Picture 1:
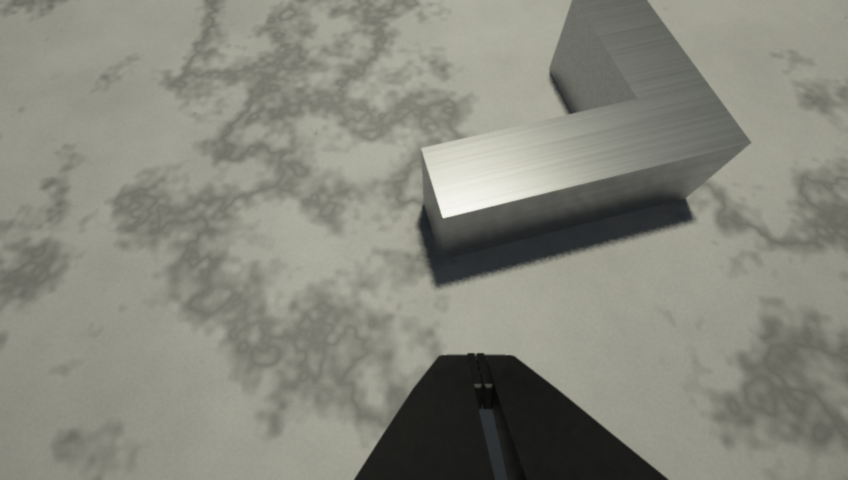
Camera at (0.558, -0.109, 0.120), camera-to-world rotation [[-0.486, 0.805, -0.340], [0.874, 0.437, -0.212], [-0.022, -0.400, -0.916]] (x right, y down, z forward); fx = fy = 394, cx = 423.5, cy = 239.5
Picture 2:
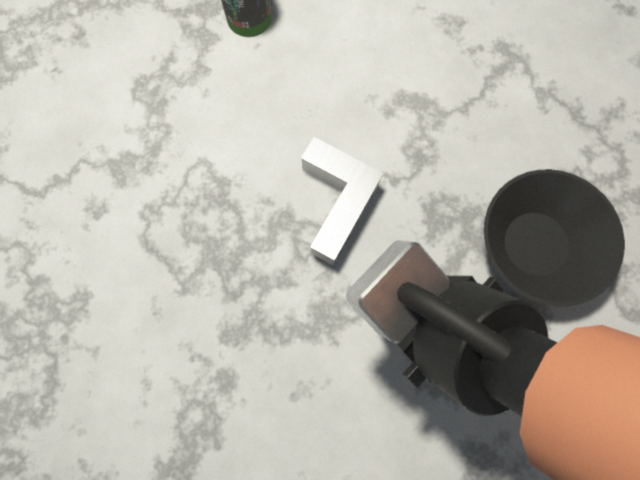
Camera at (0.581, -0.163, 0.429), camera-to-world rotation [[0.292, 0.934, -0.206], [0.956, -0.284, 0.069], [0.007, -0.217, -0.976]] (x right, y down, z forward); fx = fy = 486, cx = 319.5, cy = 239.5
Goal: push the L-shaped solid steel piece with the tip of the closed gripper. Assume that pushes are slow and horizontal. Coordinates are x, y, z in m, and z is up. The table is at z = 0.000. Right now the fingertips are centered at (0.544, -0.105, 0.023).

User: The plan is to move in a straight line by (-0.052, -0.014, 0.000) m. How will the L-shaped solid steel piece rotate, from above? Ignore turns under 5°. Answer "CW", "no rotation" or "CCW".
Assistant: CW
